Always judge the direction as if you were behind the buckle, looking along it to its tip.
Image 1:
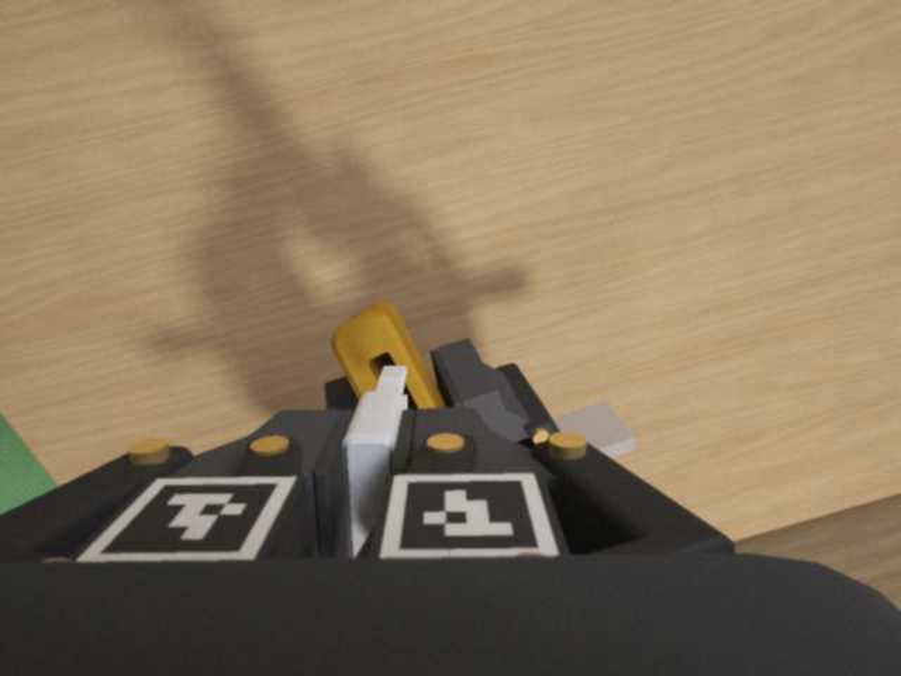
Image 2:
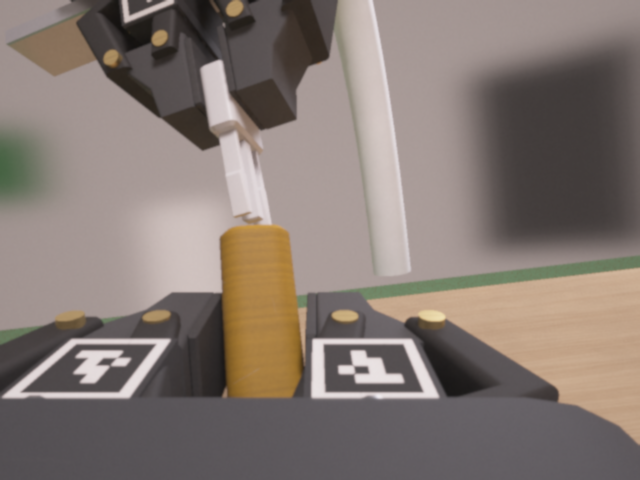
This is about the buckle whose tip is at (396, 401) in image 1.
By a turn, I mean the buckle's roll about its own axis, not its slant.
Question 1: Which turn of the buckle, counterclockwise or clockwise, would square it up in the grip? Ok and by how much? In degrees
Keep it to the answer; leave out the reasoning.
0 degrees
